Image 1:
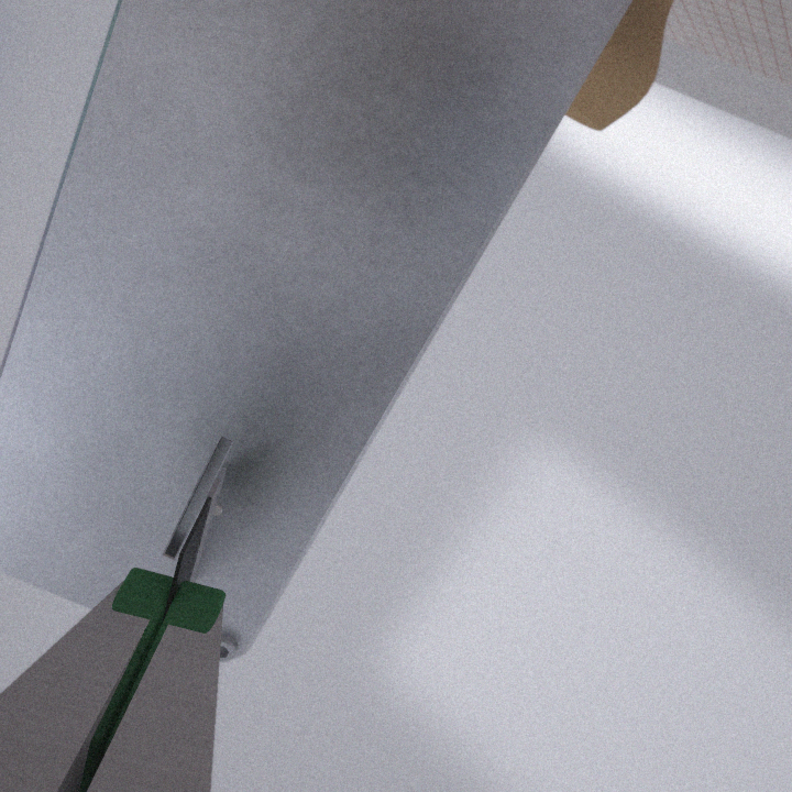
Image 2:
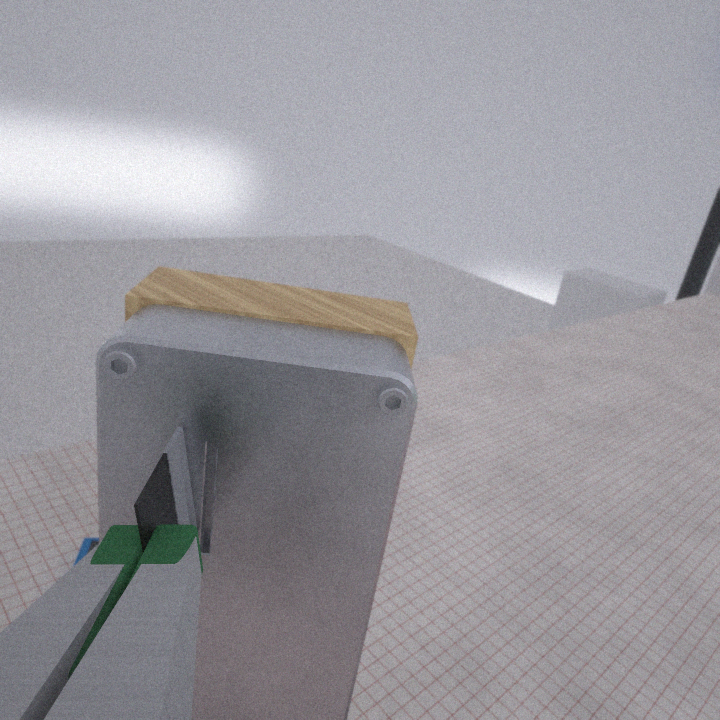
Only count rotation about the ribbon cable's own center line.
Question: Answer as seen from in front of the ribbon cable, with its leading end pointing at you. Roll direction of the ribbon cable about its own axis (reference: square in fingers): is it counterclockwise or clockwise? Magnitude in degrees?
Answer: 0°
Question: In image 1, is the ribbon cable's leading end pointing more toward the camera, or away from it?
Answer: away
